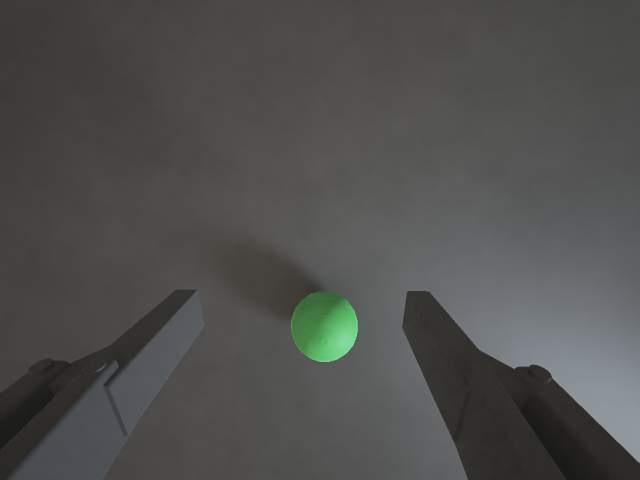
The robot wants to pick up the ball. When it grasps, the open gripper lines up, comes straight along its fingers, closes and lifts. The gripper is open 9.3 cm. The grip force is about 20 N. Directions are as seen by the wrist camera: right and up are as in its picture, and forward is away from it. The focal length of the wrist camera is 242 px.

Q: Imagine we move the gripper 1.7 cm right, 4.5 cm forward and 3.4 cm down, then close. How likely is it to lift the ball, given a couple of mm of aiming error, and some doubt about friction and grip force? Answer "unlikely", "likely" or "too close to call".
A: too close to call

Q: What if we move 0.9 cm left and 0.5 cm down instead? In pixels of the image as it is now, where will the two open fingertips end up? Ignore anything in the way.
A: (182, 319) and (384, 321)
